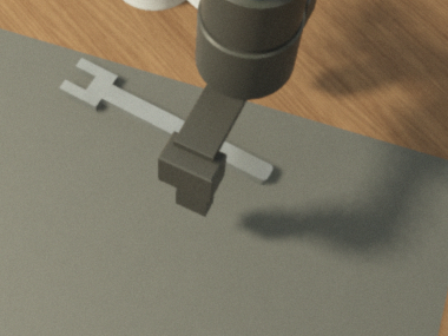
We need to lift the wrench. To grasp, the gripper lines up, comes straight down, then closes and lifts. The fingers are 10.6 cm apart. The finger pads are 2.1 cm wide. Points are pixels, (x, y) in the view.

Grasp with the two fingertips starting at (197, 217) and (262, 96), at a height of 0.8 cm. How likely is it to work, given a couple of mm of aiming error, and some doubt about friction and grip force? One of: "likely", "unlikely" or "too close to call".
too close to call
